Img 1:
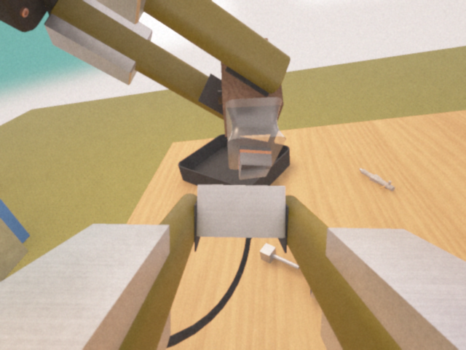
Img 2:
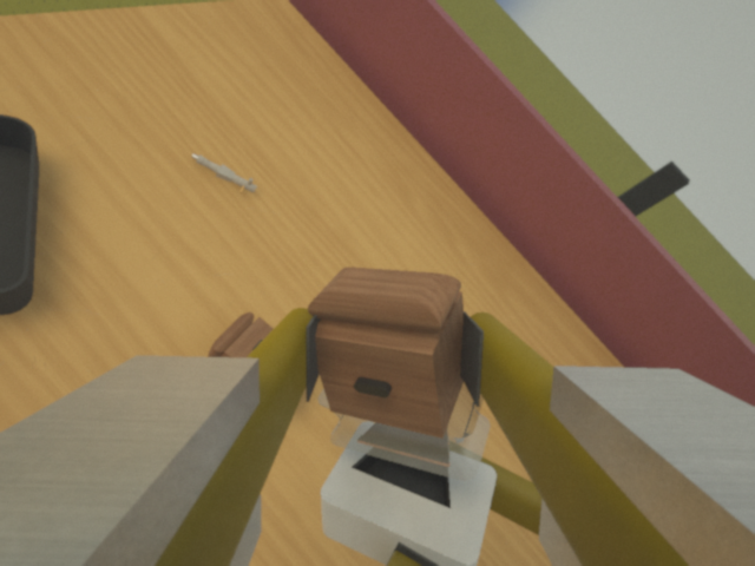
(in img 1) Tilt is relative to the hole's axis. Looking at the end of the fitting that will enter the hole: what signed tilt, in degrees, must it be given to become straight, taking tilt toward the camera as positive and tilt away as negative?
-10.1°
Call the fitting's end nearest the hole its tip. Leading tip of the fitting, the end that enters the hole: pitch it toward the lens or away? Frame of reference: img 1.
Away
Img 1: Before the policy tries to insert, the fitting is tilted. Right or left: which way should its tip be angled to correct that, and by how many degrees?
Left, 4.6 degrees
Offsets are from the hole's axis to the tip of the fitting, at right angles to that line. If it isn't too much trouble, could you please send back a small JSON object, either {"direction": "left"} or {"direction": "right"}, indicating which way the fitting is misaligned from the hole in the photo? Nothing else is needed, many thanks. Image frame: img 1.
{"direction": "right"}
